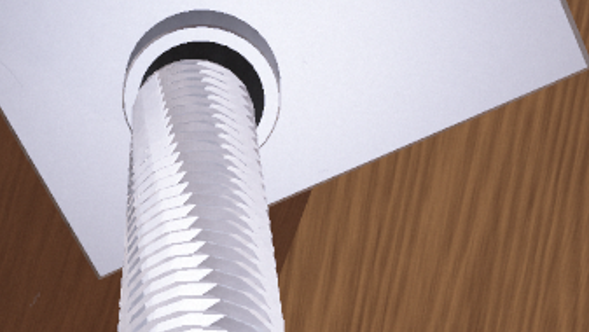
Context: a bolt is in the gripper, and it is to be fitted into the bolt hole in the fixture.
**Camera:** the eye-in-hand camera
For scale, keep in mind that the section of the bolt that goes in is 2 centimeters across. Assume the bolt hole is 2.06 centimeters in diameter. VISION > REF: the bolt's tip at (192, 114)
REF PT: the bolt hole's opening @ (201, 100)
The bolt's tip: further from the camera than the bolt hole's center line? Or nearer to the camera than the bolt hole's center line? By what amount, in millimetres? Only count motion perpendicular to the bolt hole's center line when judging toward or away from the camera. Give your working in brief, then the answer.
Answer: Tip at (192, 114), bolt hole at (201, 100)
Gap along the axis ≈ 4.6 mm
Pushed straight in, it lands at (193, 103)
Its miss has a component of 3.2 px further from the camera
Scale that way ≈ 5.71 px/mm
Offset = 3.2 / 5.71 = 0.6 mm
Final answer: Further, 0.6 mm

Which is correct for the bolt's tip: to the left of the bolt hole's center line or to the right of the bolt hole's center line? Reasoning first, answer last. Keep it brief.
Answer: Tip at (192, 114), bolt hole at (201, 100)
Gap along the axis ≈ 4.6 mm
Pushed straight in, it lands at (193, 103)
Its miss has a component of 7.2 px to the left
Scale that way ≈ 6.14 px/mm
Offset = 7.2 / 6.14 = 1.2 mm
Final answer: Left

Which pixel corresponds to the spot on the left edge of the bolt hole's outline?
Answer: (138, 96)

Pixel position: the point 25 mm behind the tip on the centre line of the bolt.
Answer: (195, 180)

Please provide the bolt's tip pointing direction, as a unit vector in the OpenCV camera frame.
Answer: [0.02, -0.44, 0.90]
